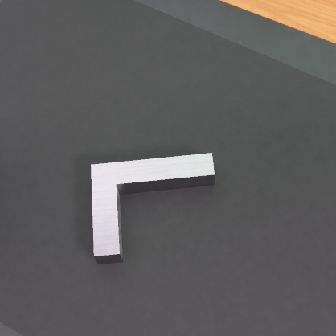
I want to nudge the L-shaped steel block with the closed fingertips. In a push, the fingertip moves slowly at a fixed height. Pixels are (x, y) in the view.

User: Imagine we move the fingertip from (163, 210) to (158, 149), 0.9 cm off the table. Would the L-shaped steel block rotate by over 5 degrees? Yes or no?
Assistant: Yes
